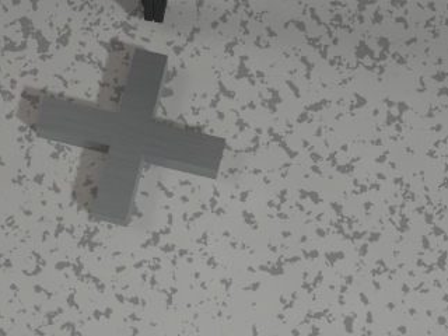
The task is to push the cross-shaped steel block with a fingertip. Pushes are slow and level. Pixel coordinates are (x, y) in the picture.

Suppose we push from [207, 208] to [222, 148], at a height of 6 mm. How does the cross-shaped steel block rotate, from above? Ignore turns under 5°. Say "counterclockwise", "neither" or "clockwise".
counterclockwise
